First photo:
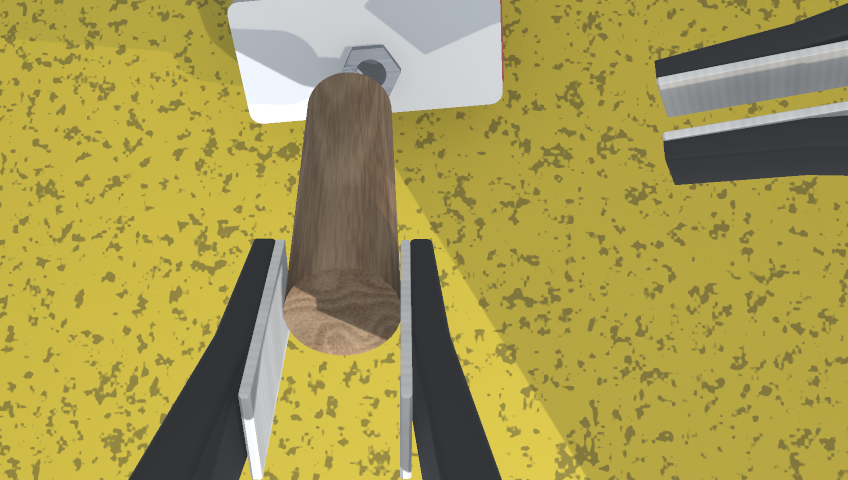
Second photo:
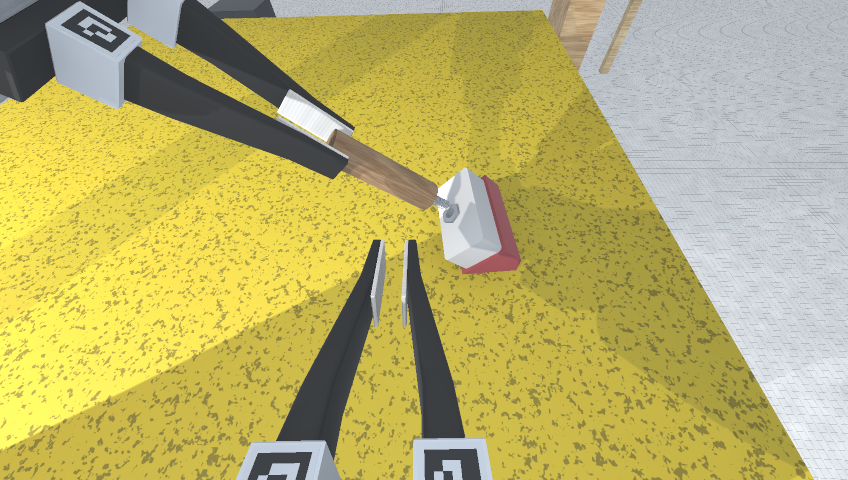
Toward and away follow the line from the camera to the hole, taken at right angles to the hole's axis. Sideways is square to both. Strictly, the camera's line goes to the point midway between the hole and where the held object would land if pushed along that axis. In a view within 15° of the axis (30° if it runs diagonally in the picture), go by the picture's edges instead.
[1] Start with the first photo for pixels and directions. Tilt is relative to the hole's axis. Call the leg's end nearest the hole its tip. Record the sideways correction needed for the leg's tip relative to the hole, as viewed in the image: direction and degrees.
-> Right, 3°

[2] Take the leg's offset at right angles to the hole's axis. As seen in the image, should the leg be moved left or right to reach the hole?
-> Right

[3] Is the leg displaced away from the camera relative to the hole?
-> Yes

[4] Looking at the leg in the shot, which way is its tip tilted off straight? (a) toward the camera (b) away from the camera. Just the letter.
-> a
